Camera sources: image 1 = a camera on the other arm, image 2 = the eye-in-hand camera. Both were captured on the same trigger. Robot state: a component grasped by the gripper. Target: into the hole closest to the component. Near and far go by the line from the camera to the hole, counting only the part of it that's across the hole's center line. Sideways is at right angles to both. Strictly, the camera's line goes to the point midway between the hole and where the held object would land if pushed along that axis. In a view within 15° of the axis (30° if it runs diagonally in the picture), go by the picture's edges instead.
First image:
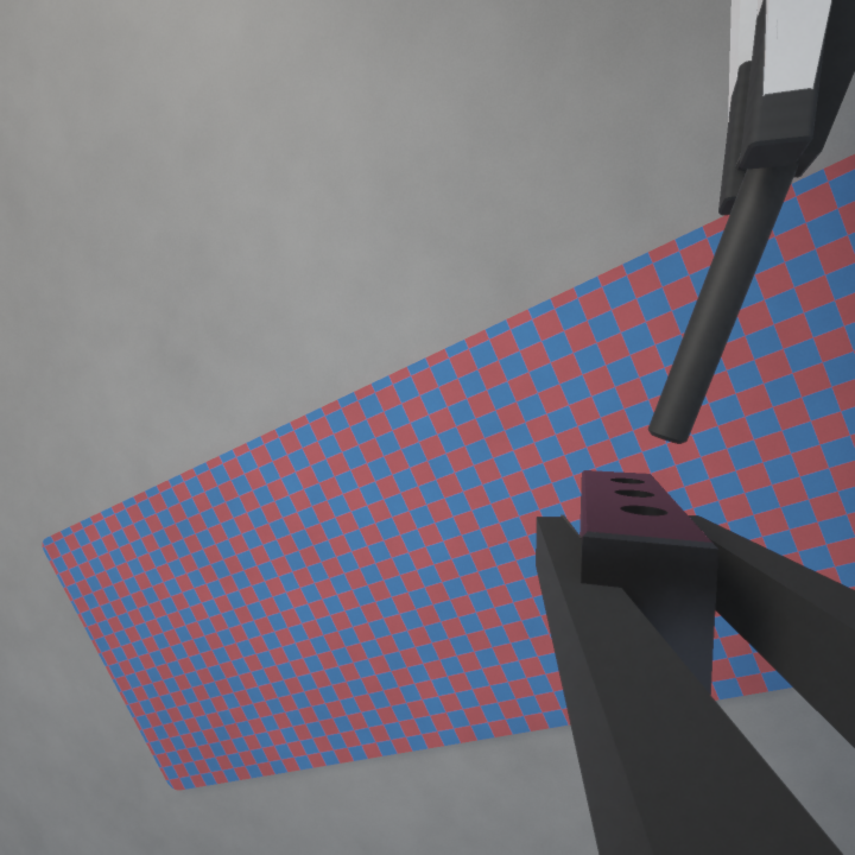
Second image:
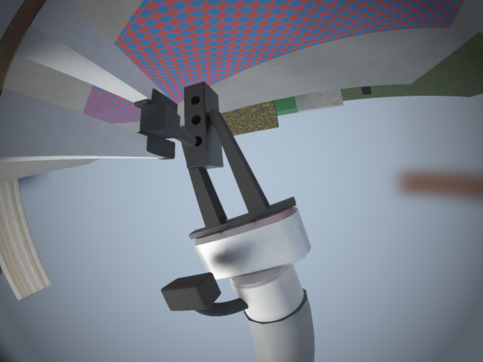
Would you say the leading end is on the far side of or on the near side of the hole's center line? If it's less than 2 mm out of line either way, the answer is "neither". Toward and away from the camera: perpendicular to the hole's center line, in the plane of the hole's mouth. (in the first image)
near side
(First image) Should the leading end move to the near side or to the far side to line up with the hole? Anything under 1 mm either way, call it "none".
far side
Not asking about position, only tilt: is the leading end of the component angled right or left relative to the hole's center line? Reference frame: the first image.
left
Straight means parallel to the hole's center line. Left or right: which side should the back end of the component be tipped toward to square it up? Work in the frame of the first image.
Left
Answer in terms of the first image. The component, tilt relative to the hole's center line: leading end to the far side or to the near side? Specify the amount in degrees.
far side, 2 degrees
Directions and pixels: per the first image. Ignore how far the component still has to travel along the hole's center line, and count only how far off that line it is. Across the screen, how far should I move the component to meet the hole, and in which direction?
4 mm to the left
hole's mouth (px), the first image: (643, 510)
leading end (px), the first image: (665, 439)
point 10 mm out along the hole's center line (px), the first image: (645, 466)
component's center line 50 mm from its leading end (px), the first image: (761, 195)
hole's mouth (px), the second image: (197, 141)
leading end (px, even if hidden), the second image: (191, 141)
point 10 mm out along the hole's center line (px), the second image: (191, 139)
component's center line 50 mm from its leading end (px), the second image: (173, 130)
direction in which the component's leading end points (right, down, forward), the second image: [-0.04, -0.07, 1.00]
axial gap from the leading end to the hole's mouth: 17 mm
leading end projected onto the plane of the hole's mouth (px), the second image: (200, 144)
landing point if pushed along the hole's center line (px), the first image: (662, 515)
